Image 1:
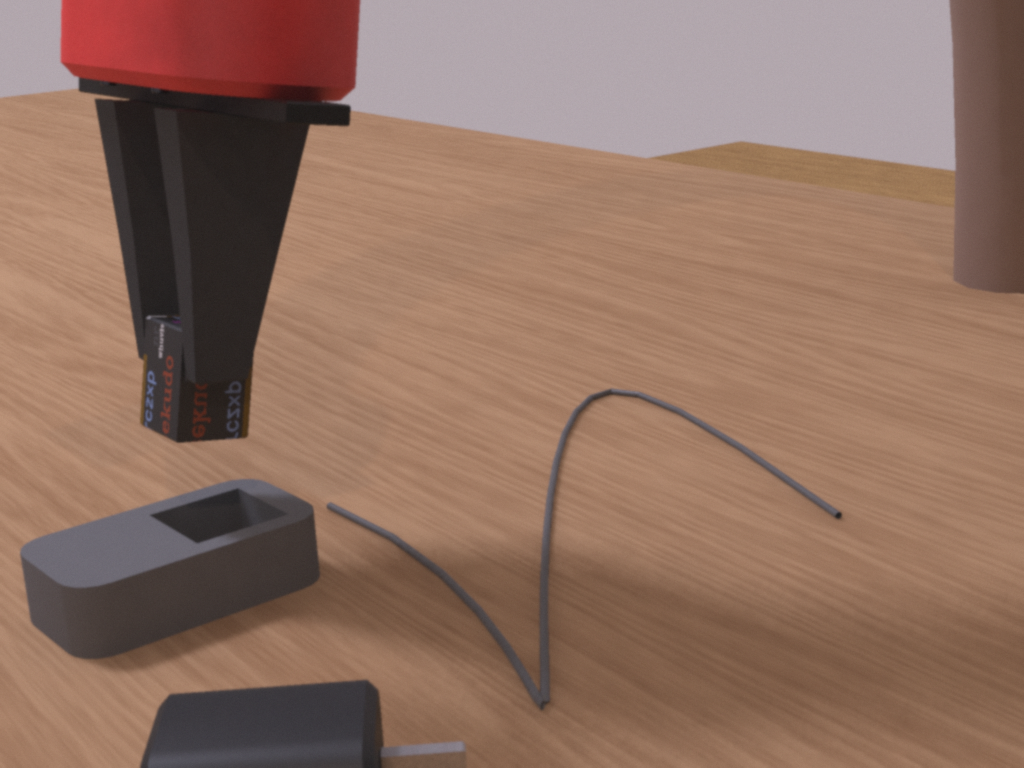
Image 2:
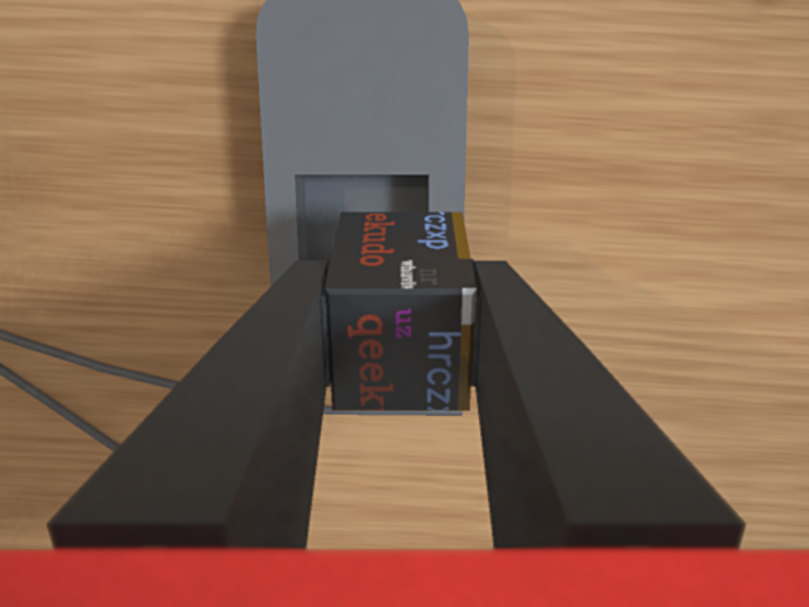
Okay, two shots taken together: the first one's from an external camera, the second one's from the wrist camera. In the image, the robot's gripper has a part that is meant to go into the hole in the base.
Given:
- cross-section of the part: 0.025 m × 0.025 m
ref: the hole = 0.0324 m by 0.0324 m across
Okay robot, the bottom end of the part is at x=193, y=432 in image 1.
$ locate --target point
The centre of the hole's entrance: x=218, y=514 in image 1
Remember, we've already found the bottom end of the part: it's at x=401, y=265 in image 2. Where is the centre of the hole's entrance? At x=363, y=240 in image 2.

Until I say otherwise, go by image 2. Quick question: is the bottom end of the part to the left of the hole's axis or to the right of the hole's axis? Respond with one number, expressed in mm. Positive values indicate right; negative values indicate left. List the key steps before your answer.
Leading end at x=401, y=265, hole at x=363, y=240
Gap along the axis ≈ 25.7 mm
Pushed straight in, it lands at x=402, y=238
Its miss has a component of 39.0 px right
Scale that way ≈ 4.04 px/mm
Offset = 39.0 / 4.04 = 9.7 mm
Answer: 9.7
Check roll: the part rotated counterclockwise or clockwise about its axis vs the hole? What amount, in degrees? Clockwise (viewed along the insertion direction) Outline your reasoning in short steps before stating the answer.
Across its leading end, its midline runs from x=346, y=265 to x=456, y=265
Matched to the hole, that would run from x=346, y=265 to x=456, y=265
So it's rolled about 0°
Answer: 0°
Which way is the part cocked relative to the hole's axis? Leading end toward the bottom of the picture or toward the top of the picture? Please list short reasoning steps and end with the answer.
Leading end at x=401, y=265
30 mm back along its center line: x=400, y=338
If it were straight, that would be at x=401, y=308
The difference has a component of 30.5 px toward the bottom of the picture
At about 5.33 px/mm, that's 30.5 / 5.33 = 5.7 mm
Its rear end leans asin(5.7 / 30) = 11° that way, so its leading end points toward the top of the picture
Answer: up
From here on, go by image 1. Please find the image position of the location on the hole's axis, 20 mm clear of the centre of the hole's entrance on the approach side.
x=211, y=455
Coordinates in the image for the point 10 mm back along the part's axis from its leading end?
x=195, y=401
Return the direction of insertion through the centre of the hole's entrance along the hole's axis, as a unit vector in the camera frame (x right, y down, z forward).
[0.05, 0.95, 0.30]
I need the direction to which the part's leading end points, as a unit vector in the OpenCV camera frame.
[-0.10, 0.98, 0.19]
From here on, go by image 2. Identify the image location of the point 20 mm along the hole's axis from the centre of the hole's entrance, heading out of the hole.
x=358, y=260
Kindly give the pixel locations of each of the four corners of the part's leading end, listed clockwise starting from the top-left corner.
x=344, y=213, x=458, y=213, x=454, y=313, x=348, y=313
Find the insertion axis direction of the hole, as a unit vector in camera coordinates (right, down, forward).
[0.00, -0.30, 0.95]
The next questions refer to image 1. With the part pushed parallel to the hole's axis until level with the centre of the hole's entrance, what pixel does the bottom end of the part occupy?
x=202, y=507
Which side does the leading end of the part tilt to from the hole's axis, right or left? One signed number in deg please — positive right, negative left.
-10
